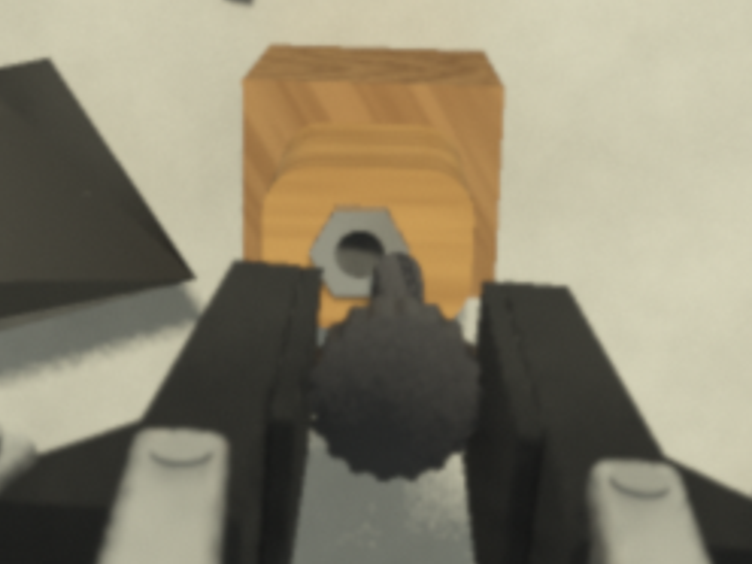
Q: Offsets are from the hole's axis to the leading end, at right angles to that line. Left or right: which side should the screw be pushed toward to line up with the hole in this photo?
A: left

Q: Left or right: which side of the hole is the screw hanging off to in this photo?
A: right

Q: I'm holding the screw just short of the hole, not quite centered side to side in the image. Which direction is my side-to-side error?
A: Rightward.

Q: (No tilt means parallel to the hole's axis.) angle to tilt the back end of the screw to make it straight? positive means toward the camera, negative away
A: -5°

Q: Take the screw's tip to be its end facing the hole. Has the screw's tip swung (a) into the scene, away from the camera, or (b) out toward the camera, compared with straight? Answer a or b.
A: a

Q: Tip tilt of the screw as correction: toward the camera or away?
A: As correction, the tip should be tilted 5° toward the camera.
